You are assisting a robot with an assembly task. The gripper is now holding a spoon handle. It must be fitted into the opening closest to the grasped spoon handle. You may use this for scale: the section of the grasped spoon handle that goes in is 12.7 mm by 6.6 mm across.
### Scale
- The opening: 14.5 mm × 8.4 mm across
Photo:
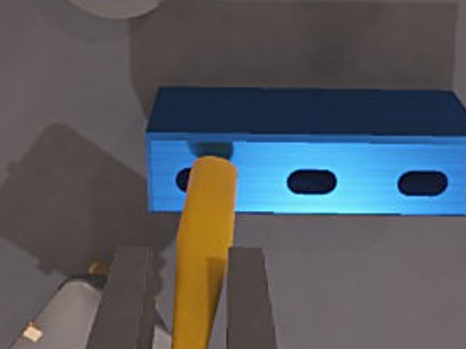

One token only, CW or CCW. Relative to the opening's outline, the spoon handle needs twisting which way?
CCW

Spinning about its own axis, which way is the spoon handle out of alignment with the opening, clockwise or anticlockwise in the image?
It's out clockwise.

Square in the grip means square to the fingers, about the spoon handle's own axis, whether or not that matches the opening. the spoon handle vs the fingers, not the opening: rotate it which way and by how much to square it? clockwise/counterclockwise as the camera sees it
counterclockwise, 12°

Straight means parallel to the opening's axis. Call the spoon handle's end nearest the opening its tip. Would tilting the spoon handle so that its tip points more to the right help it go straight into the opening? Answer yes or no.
no

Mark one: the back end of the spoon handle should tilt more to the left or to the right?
right

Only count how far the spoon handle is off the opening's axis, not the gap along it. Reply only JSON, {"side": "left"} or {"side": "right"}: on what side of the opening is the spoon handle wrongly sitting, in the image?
{"side": "right"}

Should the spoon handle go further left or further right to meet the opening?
left

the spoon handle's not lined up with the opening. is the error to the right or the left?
to the right

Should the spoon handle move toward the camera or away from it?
away
